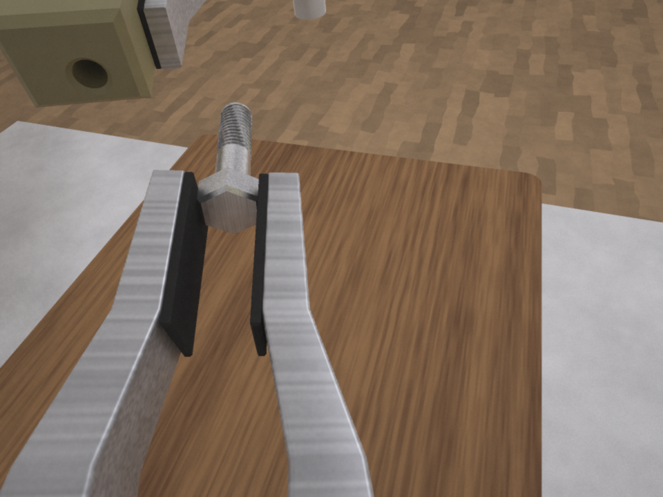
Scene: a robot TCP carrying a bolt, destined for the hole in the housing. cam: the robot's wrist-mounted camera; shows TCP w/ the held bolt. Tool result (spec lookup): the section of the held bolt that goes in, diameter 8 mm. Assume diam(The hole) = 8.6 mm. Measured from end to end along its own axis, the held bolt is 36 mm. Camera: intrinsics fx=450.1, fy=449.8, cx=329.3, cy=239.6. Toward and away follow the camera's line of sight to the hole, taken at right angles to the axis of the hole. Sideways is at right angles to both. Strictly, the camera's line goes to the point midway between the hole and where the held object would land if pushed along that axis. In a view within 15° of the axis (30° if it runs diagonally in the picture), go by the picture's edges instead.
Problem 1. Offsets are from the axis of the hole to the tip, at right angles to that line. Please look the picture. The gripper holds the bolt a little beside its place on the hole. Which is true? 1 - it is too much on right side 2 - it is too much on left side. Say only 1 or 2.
1

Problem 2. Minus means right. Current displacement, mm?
-36.4 mm

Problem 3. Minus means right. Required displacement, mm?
36.4 mm

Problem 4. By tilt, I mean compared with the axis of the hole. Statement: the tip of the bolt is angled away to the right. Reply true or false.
true

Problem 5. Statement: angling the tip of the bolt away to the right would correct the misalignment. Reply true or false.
false

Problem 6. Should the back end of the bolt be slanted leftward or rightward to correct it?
It should be slanted rightward.

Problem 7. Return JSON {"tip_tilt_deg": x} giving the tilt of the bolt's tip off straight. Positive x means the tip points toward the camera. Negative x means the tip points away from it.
{"tip_tilt_deg": -2}
